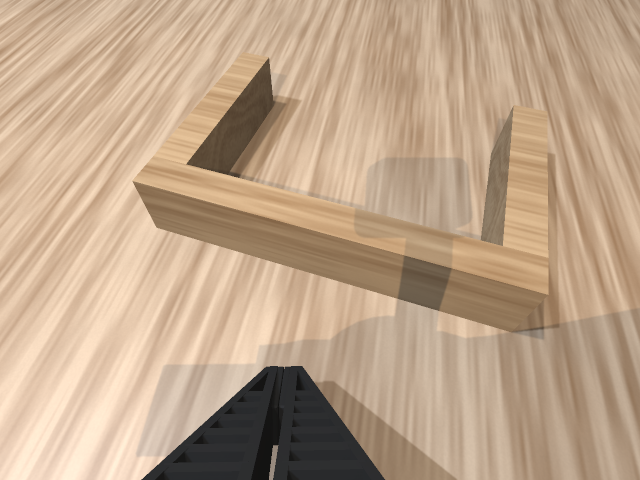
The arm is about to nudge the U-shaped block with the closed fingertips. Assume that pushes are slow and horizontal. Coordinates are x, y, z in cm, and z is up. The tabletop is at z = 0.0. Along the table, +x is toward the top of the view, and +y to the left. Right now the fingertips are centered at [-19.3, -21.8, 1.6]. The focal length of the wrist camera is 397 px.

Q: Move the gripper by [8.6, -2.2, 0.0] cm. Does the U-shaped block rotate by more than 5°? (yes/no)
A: no
